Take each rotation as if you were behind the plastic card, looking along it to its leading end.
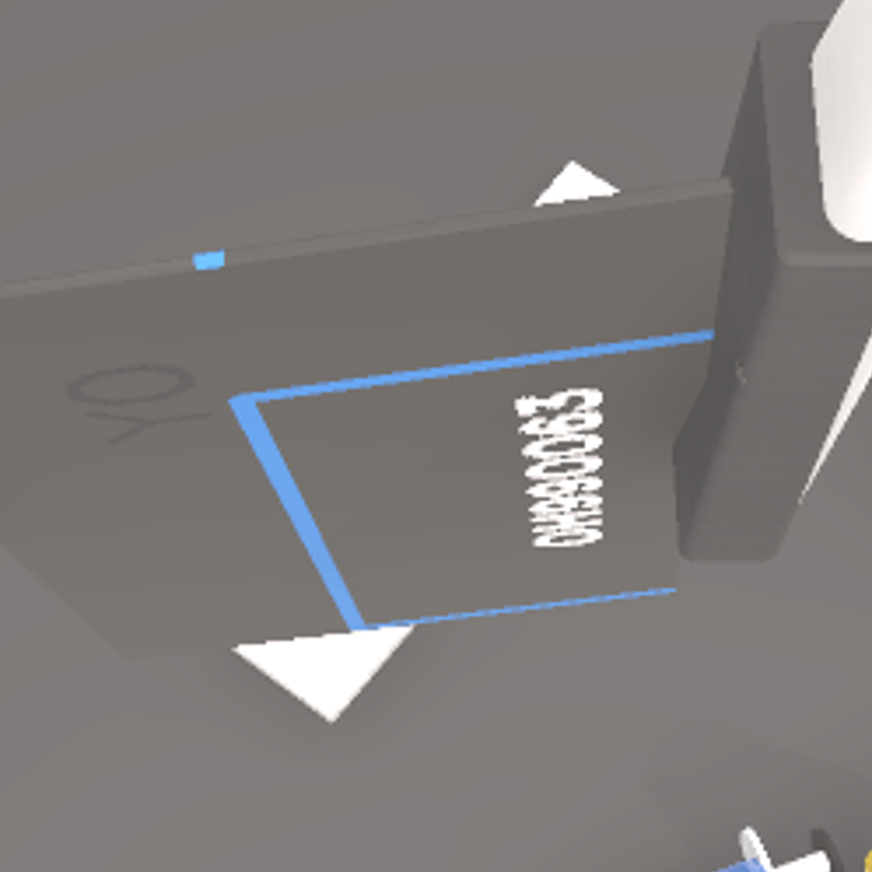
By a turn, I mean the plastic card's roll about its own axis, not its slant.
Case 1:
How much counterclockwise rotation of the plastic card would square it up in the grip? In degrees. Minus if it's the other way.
-5
